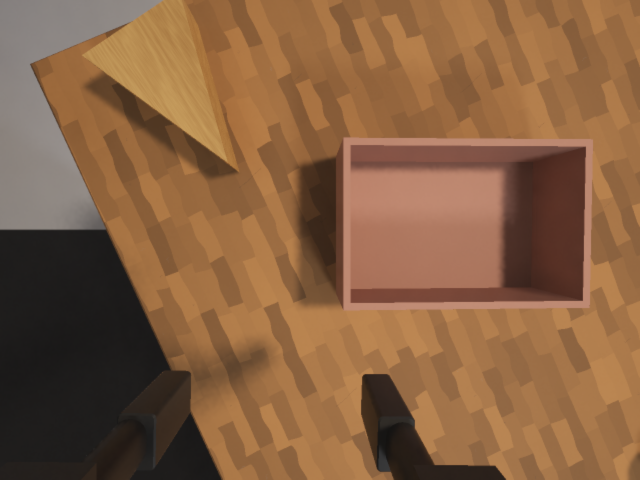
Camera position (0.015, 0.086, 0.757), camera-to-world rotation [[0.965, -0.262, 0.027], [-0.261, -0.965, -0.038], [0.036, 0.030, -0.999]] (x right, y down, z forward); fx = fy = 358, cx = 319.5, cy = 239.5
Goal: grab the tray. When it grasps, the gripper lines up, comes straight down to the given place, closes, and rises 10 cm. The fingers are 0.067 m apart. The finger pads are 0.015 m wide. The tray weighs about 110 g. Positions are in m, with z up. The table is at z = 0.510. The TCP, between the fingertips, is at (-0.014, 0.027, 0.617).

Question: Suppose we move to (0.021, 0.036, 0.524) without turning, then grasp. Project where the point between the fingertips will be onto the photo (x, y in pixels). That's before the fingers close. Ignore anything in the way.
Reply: (336, 300)

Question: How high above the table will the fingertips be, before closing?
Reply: 0.014 m

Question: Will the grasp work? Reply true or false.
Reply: false
